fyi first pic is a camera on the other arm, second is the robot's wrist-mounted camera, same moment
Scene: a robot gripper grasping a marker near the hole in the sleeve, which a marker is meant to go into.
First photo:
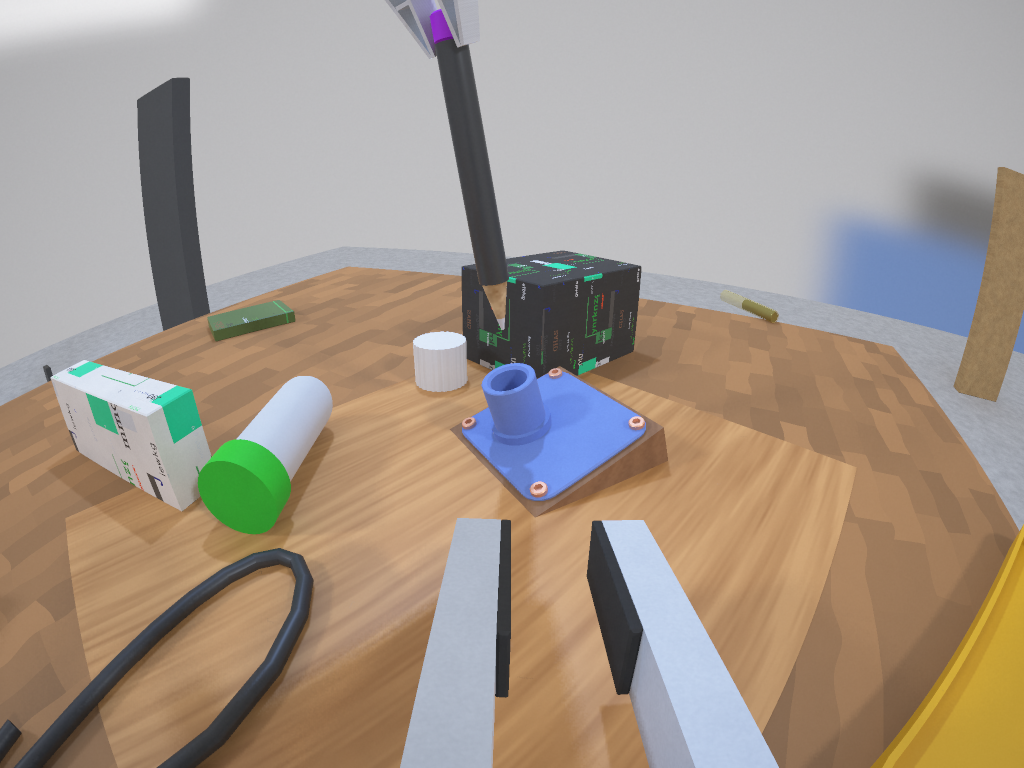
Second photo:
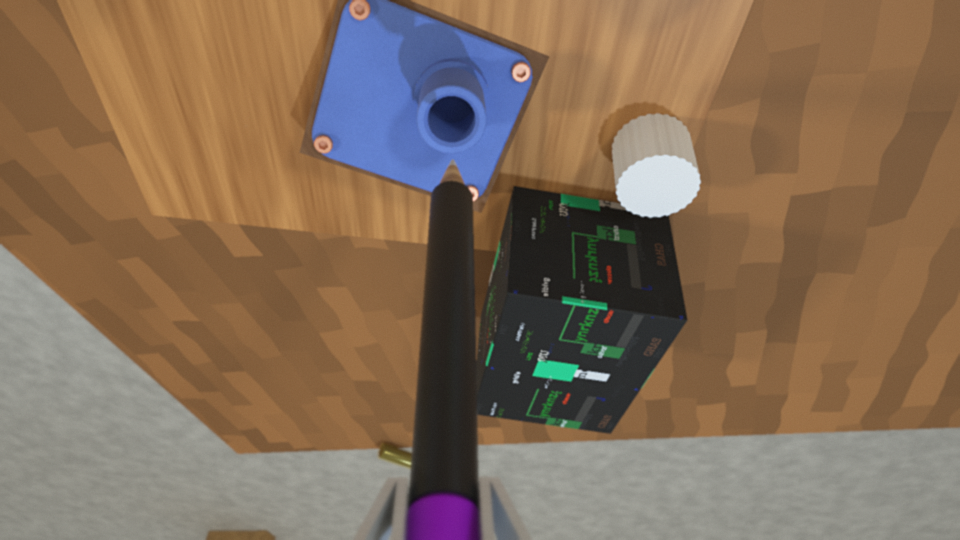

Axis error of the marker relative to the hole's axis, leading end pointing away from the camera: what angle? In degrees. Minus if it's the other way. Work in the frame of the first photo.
-5
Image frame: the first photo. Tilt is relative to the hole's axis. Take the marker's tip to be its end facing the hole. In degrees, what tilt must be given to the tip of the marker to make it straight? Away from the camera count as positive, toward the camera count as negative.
+5°
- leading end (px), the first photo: (502, 329)
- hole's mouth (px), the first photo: (507, 378)
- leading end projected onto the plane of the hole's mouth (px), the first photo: (514, 370)
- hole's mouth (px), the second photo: (451, 120)
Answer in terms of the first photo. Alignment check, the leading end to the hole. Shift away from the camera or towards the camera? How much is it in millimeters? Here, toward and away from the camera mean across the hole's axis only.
4.2 mm towards
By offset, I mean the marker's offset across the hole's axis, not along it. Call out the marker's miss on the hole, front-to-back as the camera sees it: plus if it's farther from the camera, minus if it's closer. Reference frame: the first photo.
+4.2 mm
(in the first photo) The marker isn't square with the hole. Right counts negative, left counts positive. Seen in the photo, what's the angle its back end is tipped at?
-6°
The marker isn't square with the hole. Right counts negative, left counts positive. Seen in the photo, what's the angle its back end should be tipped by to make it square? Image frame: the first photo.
6°
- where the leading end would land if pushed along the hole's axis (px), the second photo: (453, 137)
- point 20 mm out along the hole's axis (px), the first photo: (495, 337)
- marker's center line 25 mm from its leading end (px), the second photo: (451, 207)
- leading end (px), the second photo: (452, 161)
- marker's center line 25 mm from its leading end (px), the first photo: (492, 270)
